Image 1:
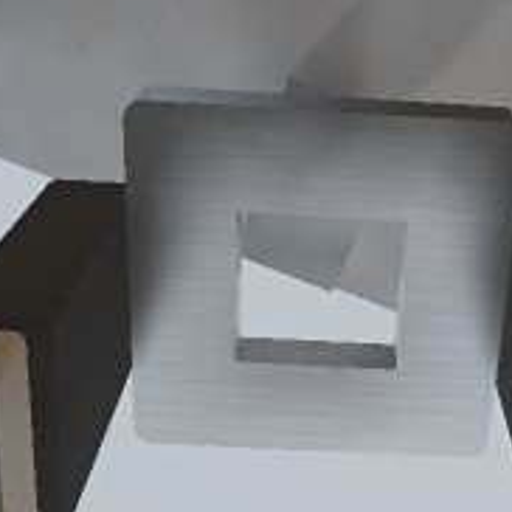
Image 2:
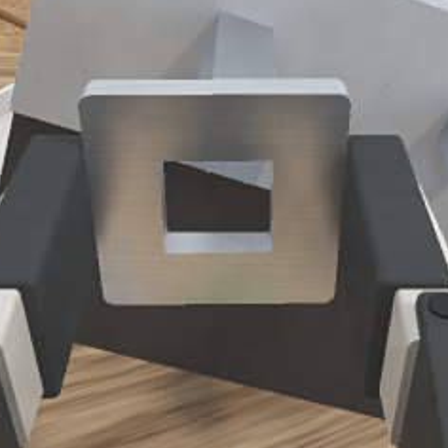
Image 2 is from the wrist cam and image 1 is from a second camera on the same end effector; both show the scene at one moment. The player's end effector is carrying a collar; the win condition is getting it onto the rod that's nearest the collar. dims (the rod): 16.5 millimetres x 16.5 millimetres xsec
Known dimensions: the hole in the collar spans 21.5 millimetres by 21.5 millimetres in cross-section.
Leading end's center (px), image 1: [320, 271]
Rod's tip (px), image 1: [302, 226]
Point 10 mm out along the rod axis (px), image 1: [300, 251]
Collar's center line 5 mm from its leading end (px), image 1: [319, 287]
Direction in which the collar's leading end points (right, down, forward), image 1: [-0.02, -0.42, 0.91]
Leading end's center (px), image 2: [217, 189]
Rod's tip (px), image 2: [233, 146]
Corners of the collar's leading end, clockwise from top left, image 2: [83, 79], [346, 77], [329, 281], [109, 283]
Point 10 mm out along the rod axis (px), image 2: [232, 171]
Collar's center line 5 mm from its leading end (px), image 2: [217, 203]
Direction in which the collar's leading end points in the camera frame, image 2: [-0.01, -0.52, 0.86]
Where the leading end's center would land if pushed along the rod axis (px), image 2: [220, 146]
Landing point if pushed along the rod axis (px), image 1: [322, 227]
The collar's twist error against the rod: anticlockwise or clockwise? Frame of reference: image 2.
The twist error is anticlockwise.
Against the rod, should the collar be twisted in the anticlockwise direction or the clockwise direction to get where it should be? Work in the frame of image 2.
clockwise
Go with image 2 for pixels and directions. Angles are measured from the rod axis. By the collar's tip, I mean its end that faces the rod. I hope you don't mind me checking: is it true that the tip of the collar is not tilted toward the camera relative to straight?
Yes
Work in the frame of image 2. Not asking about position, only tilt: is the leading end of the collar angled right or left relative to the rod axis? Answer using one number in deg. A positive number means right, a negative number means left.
-1
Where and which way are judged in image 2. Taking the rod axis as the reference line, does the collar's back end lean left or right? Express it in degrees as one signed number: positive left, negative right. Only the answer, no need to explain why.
-1
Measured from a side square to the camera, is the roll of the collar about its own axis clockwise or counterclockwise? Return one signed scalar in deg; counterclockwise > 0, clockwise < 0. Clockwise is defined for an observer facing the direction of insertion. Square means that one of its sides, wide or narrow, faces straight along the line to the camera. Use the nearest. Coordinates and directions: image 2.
3
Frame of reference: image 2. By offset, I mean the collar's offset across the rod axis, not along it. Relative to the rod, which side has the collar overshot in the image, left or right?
Left
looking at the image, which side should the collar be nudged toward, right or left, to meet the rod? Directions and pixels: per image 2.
right
